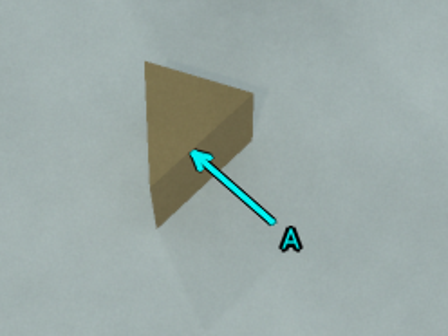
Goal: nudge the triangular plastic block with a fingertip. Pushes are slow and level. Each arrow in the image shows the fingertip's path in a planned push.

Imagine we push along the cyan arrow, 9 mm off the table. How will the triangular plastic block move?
It slides along with almost no turn.
